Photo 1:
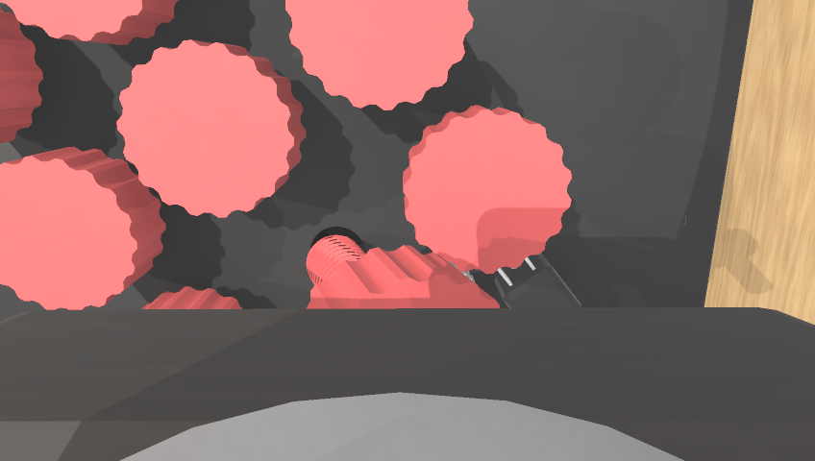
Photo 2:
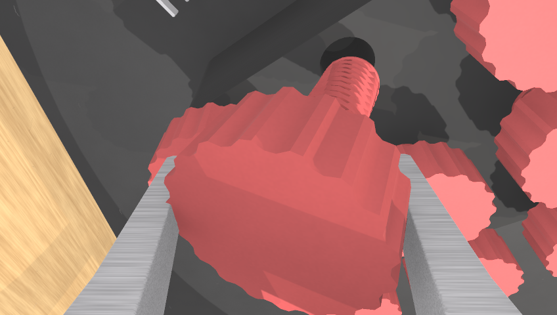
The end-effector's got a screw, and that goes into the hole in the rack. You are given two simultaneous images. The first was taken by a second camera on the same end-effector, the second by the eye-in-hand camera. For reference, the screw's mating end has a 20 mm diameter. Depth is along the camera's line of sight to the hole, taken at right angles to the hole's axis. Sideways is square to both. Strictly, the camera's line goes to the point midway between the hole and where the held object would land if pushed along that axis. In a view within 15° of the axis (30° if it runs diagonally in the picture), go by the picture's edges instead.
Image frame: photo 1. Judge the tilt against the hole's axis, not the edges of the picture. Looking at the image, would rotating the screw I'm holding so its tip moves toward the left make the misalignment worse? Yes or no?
Yes
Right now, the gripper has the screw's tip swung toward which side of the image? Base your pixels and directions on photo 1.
Left
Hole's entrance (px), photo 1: (337, 252)
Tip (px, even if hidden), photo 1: (333, 260)
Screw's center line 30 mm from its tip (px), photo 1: (358, 296)
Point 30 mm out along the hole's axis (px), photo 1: (326, 286)
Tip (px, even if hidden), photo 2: (351, 82)
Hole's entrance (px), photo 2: (347, 64)
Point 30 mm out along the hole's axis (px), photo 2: (361, 105)
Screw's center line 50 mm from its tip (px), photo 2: (306, 170)
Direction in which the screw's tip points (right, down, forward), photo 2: [0.39, -0.58, 0.72]
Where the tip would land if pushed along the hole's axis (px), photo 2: (346, 67)
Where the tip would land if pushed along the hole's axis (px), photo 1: (337, 249)
